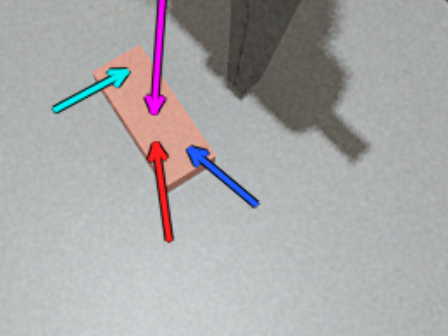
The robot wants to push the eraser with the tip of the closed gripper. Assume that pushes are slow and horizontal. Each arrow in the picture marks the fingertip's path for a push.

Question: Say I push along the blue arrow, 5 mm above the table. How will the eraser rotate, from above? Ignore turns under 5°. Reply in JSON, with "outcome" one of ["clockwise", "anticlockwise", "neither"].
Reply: {"outcome": "neither"}
